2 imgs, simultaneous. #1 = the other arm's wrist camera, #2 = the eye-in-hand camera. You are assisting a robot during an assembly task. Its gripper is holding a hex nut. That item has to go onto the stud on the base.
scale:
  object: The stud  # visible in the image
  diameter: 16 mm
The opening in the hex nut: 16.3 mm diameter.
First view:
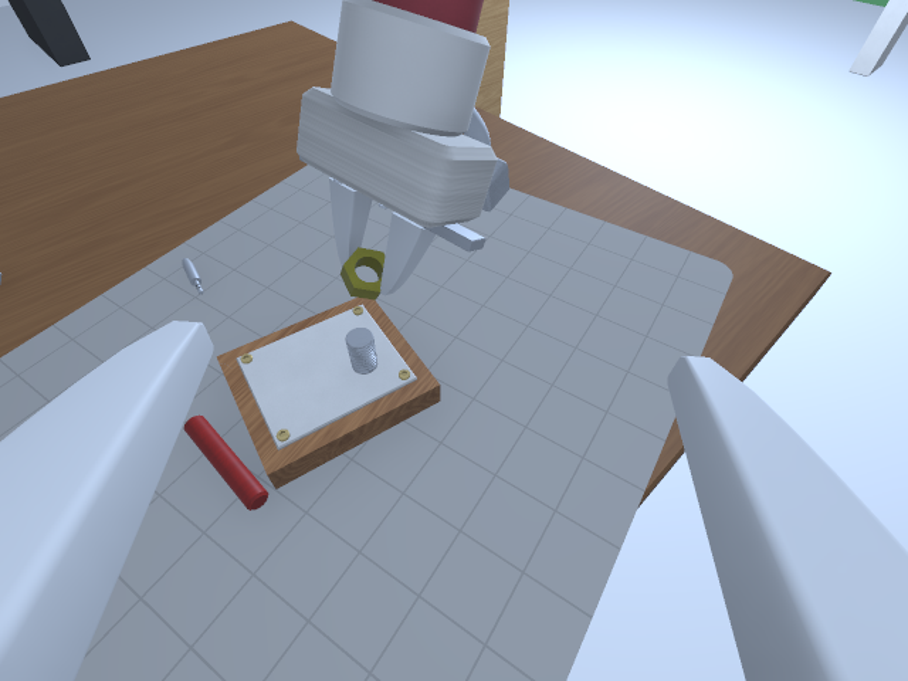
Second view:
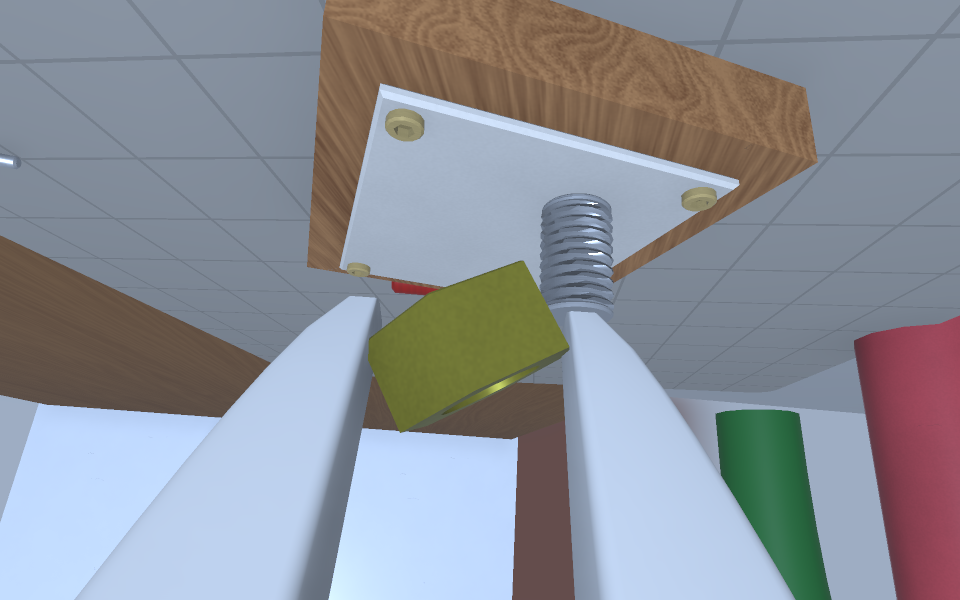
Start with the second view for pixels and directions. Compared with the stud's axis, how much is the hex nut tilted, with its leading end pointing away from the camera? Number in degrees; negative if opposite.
-7
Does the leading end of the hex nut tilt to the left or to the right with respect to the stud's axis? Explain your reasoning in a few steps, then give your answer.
Leading end at (451, 309)
10 mm back along its center line: (480, 368)
If it were straight, that would be at (446, 374)
The difference has a component of 32.8 px to the right
At about 6.73 px/mm, that's 32.8 / 6.73 = 4.9 mm
Its tail end leans asin(4.9 / 10) = 29° that way, so its leading end points to the left
Answer: Left
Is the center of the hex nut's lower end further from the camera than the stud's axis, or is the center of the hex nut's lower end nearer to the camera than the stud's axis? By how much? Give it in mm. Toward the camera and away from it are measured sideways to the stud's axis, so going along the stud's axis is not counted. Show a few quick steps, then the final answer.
The second view: leading end at (451, 309), stud at (576, 317)
The first view: leading end at (364, 278), stud at (359, 337)
Let g be the gap along the axis, d the offset away from the second view's camera, and s the offset to the right in the second view
s ≈ -21.9 mm
In the second view it looks -1.1 mm out along the axis: 0.95 g + 0.3 d + 0.03 s = -1.1
In the first view it looks 10.3 mm across the axis (right is positive): -0.77 d + 0.63 s = 10.3
Solving: g = 9.4 mm, d = -31.3 mm
Answer: Nearer, 31.3 mm
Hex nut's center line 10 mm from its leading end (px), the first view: (367, 271)
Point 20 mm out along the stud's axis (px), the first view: (354, 312)
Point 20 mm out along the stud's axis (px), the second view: (575, 414)
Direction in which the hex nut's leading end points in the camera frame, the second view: [-0.44, -0.87, 0.21]
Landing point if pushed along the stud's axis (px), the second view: (456, 253)
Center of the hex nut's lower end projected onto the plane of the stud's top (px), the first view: (366, 289)
